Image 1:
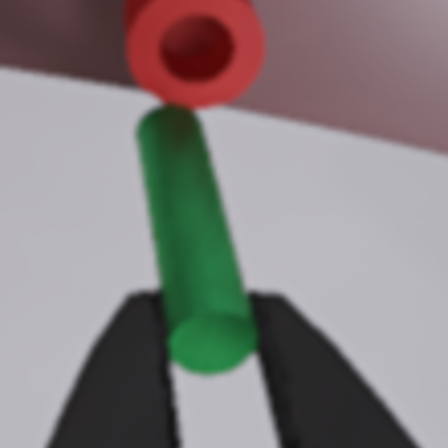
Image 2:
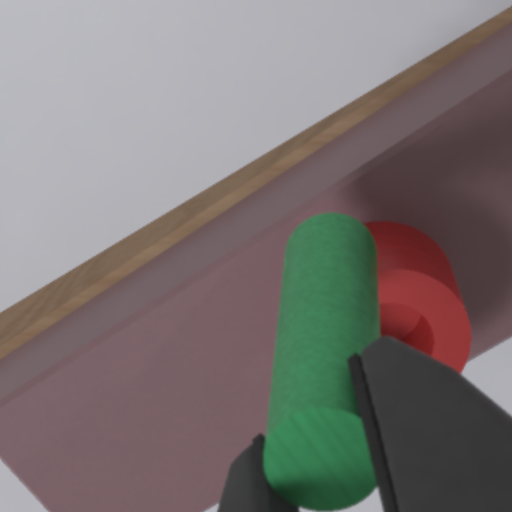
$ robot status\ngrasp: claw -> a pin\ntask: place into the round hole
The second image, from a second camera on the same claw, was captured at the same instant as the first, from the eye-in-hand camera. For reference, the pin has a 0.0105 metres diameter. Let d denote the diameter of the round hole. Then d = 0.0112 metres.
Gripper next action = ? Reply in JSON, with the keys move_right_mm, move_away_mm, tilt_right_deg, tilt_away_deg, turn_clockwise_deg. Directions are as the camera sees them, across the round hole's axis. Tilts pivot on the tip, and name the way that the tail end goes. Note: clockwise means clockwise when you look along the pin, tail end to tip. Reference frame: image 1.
{"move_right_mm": 6.6, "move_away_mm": -12.2, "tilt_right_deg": -1, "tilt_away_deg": -5, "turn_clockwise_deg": 0}
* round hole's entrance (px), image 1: (197, 49)
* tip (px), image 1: (169, 132)
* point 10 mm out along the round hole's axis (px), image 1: (205, 78)
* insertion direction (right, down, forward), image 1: [0.00, -0.64, 0.76]
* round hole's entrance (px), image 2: (386, 345)
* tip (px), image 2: (330, 256)
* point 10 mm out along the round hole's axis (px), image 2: (395, 386)
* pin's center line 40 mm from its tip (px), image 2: (325, 428)
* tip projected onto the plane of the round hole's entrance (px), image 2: (330, 253)
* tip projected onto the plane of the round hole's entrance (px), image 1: (169, 130)
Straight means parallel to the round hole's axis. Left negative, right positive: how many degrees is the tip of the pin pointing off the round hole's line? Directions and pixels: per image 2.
4.0°
